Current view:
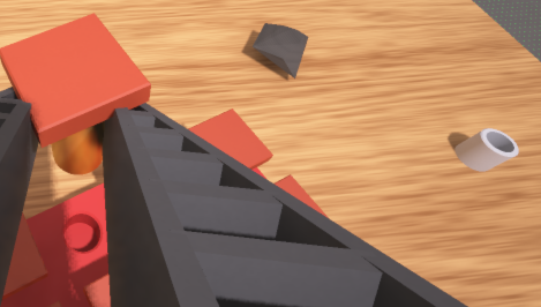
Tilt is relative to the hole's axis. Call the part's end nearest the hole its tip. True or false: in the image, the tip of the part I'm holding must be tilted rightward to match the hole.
False
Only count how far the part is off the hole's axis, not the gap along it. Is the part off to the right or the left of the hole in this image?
The left
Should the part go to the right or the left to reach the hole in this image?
The right
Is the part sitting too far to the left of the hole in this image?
Yes
